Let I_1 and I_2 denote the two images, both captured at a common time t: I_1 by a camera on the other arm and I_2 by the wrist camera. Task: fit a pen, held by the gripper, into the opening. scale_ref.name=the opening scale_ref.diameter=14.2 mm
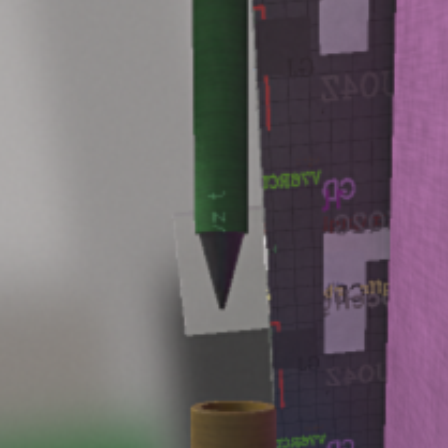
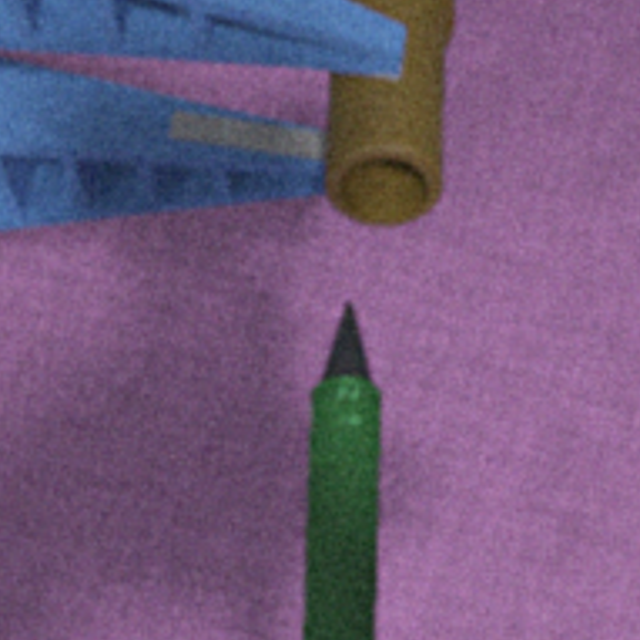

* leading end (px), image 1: [222, 309]
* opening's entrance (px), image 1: [233, 406]
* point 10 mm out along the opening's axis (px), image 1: [233, 359]
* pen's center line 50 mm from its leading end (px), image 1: [220, 42]
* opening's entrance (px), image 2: [384, 190]
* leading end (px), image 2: [349, 303]
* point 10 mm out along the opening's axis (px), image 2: [382, 249]
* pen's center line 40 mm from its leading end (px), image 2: [341, 557]
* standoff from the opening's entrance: 20.6 mm
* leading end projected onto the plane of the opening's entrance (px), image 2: [352, 179]
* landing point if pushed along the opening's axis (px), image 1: [222, 410]
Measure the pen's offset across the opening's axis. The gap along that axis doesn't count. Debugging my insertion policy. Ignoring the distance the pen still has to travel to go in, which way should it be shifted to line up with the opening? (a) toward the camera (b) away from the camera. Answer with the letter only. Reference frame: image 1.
b
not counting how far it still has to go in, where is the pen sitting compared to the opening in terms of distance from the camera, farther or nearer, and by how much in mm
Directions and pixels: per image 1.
nearer, 4.9 mm
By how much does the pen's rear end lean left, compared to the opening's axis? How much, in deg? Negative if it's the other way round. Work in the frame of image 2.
0
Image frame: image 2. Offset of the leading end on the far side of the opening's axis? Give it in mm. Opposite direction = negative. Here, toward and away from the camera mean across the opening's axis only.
-2.4
